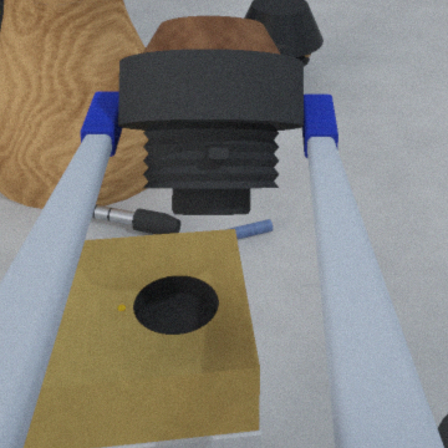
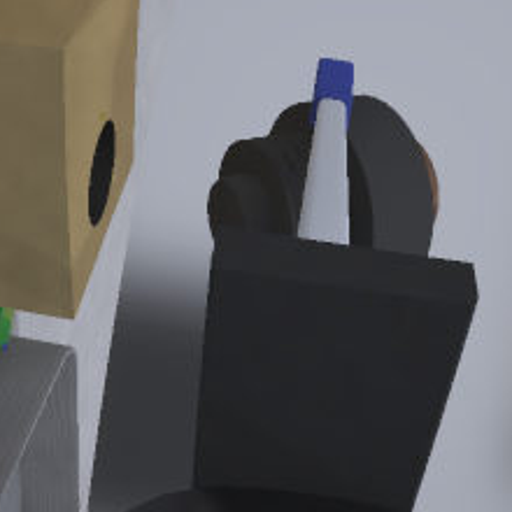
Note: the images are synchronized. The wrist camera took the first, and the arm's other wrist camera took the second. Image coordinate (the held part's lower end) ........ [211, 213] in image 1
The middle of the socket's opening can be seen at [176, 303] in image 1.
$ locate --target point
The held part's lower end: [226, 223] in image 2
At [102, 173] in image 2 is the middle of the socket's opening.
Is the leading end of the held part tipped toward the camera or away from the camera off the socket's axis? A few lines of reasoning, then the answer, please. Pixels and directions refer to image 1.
If it were straight, the held part would be seen about 53° from end-on
It's seen about 88° from end-on
Its back end leans 88 - 53 = 35° away from the camera, so its leading end points toward the camera
So: Toward

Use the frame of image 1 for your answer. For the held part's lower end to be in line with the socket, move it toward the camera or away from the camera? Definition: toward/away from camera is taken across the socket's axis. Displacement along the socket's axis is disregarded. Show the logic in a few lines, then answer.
Image 1: leading end at [211, 213], socket at [176, 303]
Image 2: leading end at [226, 223], socket at [102, 173]
Let g be the gap along the axis, d the offset away from image 1's camera, and s the offset to the right in image 1
s ≈ 9.4 mm
In image 1 it looks 20.3 mm out along the axis: 0.74 g + 0.68 d - 0.02 s = 20.3
In image 2 it looks 26.7 mm out along the axis: 0.98 g + 0.17 d + 0.12 s = 26.7
Solving: g = 25.7 mm, d = 2.1 mm
So: Toward

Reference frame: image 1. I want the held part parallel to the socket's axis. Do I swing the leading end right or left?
Right

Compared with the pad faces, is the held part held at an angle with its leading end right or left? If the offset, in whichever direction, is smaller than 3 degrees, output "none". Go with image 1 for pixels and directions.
none
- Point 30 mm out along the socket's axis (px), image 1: [171, 207]
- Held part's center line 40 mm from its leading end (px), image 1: [212, 49]
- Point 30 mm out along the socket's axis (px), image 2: [250, 196]
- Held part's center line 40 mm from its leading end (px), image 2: [383, 190]
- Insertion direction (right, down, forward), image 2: [-0.98, -0.15, -0.09]
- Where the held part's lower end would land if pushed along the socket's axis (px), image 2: [104, 204]
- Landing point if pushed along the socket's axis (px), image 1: [213, 295]
